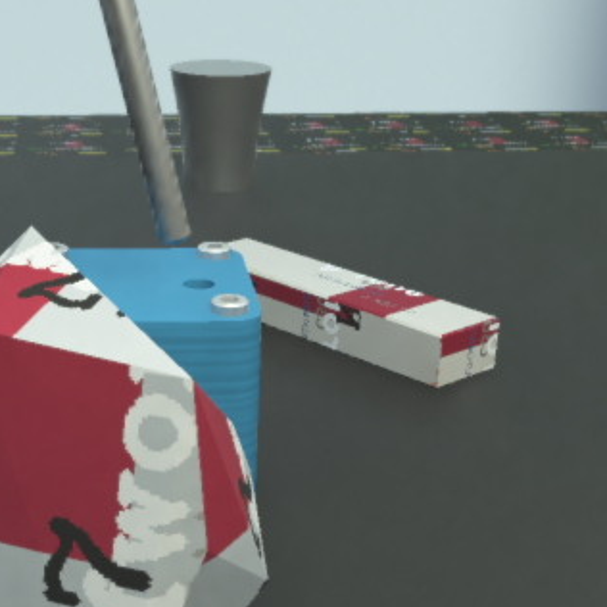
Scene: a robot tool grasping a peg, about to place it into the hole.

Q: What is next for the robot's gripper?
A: Tilt the peg's rear end 14.1° to the right and 2.4° nearer to the camera, pivoting on its tip. Move the peg 4.1 mm to the right and 2.3 mm further from the camera. Then slide it straight in.
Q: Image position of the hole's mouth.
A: (199, 284)
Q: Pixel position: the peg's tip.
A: (176, 241)
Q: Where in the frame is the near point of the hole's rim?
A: (199, 289)
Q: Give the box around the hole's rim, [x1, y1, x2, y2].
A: [182, 279, 215, 289]
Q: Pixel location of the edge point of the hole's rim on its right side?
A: (215, 284)
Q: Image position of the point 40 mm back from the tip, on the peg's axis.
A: (117, 3)
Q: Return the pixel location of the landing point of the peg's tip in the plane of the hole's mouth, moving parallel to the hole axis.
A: (176, 287)
